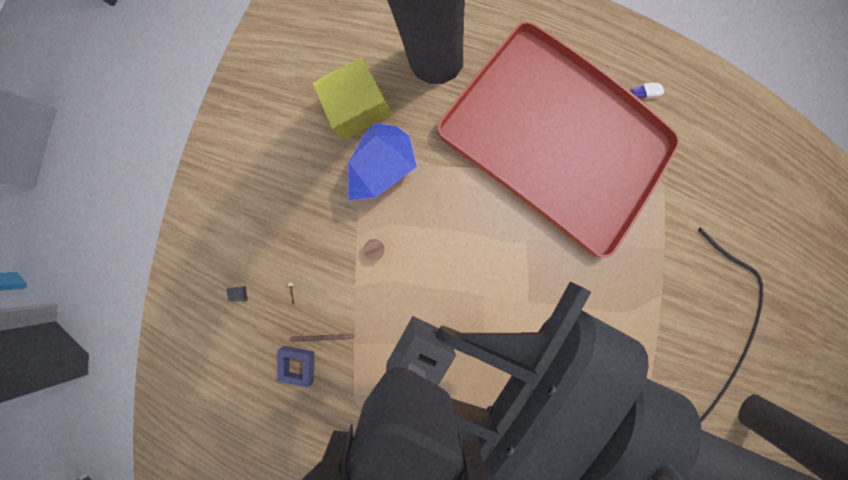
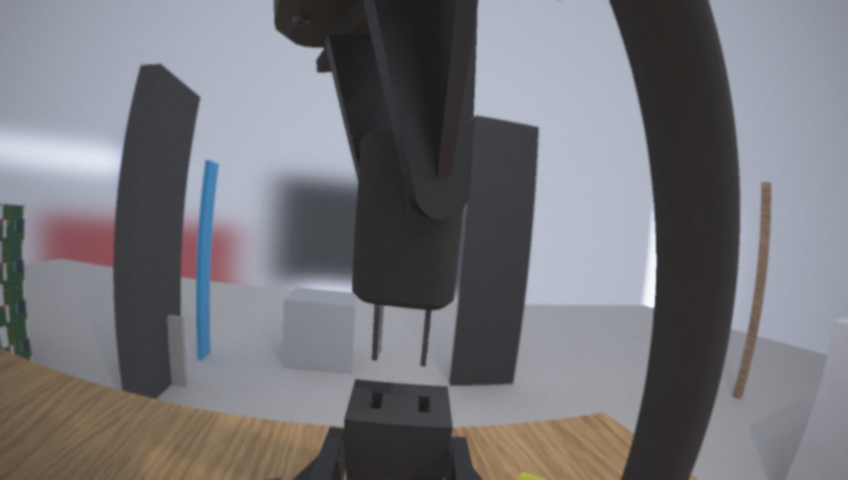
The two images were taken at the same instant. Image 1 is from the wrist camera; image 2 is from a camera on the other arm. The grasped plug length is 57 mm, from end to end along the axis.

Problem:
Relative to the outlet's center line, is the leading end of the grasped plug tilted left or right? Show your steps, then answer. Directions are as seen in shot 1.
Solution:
Leading end at [407, 381]
50 mm back along its center line: [403, 459]
If it were straight, that would be at [411, 462]
The difference has a component of 6.9 px left
At about 3.91 px/mm, that's 6.9 / 3.91 = 1.8 mm
Its tail end leans asin(1.8 / 50) = 2° that way, so its leading end points right
Answer: Right

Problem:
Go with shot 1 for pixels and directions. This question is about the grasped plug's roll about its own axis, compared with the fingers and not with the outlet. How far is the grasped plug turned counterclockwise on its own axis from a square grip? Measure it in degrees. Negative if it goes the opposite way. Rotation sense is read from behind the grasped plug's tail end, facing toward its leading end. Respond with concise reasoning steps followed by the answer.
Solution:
Across its leading end, its midline runs from [400, 377] to [415, 385]
Square in the fingers, that would run from [399, 380] to [416, 381]
So it's rolled about 29° clockwise
Answer: -29

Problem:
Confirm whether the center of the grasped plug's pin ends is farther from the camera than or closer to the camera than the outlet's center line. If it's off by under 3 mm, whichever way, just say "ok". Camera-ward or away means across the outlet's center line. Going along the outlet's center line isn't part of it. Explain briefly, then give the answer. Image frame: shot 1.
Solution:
Shot 1: leading end at [407, 381], outlet at [419, 373]
Shot 2: leading end at [399, 359], outlet at [400, 401]
Let g be the gap along the axis, d the offset away from shot 1's camera, and s the offset to the right in shot 1
s ≈ -4.8 mm
In shot 1 it looks 2.5 mm out along the axis: 0.42 g + 0.91 d + 0.03 s = 2.5
In shot 2 it looks 11.4 mm out along the axis: 0.81 g - 0.31 d - 0.51 s = 11.4
Solving: g = 10.3 mm, d = -1.9 mm
Answer: ok

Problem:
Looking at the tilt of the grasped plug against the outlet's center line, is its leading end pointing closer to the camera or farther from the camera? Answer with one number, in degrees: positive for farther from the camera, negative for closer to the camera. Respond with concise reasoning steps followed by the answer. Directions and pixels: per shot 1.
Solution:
Leading end at [407, 381]
50 mm back along its center line: [403, 459]
If it were straight, that would be at [411, 462]
The difference has a component of 3.4 px closer to the camera
At about 2.91 px/mm, that's 3.4 / 2.91 = 1.2 mm
Its tail end leans asin(1.2 / 50) = 1° that way, so its leading end points farther from the camera
Answer: 1
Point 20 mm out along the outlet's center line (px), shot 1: [422, 396]
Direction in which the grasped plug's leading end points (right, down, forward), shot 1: [-0.02, -0.05, 1.00]
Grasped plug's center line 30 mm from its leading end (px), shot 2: [408, 249]
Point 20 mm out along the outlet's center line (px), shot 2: [405, 336]
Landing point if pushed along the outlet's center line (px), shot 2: [397, 390]
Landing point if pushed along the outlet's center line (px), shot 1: [407, 370]

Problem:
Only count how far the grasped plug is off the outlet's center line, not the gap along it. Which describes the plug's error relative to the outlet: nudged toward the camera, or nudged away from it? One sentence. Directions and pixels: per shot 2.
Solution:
It's nudged away from the camera.

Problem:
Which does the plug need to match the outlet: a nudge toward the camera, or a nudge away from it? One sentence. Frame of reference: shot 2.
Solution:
It needs a nudge toward the camera.
